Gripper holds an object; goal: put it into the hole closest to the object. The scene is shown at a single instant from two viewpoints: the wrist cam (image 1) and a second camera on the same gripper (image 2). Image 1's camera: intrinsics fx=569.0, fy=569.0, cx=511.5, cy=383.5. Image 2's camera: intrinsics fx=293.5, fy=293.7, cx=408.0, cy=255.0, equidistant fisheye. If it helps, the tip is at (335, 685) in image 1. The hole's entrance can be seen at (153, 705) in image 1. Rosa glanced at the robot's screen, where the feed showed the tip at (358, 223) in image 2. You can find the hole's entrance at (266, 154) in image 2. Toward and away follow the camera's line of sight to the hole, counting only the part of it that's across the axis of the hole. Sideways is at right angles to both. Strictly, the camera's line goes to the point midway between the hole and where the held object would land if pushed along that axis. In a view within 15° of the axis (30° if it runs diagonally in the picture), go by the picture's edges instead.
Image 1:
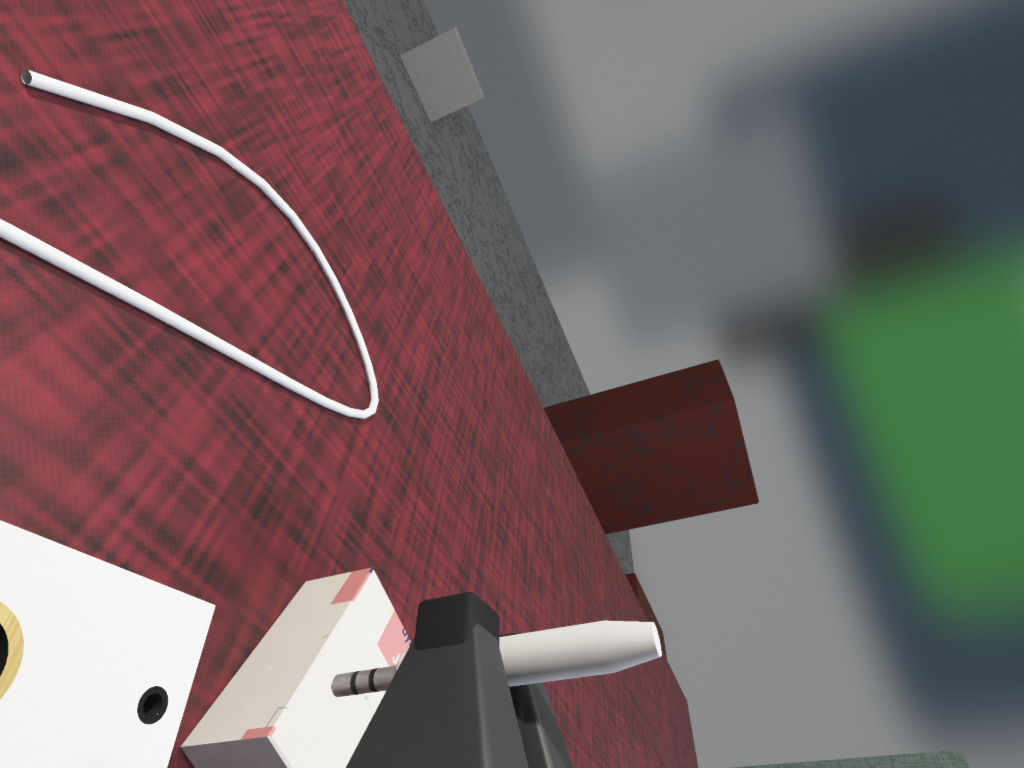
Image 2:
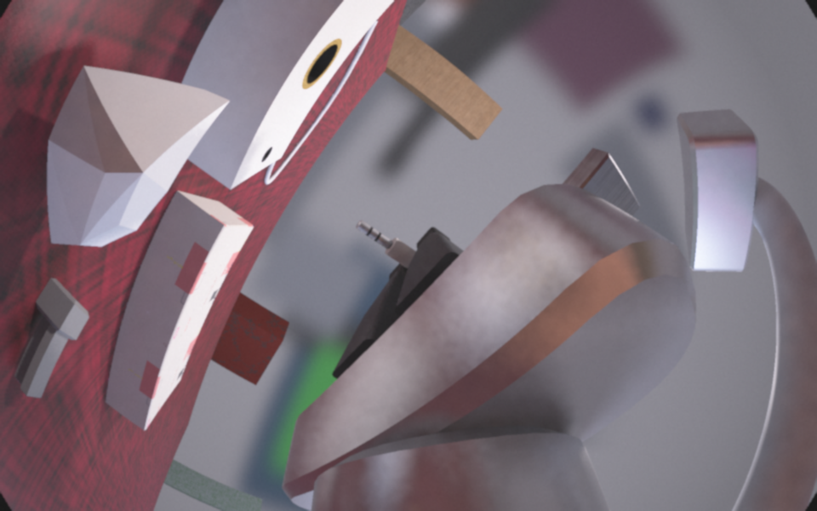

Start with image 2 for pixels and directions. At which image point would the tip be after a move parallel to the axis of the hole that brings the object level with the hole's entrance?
(263, 159)
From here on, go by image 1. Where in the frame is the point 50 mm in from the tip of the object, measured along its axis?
(625, 643)
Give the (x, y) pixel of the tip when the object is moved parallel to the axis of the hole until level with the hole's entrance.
(160, 711)
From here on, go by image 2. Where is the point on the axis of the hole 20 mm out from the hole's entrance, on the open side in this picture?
(313, 186)
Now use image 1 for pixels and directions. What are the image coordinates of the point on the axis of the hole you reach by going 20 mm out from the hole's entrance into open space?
(236, 692)
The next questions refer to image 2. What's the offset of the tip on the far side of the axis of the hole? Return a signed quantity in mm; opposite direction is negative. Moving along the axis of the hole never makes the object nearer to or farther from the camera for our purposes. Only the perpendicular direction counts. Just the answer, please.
0.2
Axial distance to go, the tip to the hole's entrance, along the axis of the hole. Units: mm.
39.7 mm
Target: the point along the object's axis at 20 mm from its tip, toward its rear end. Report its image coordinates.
(404, 254)
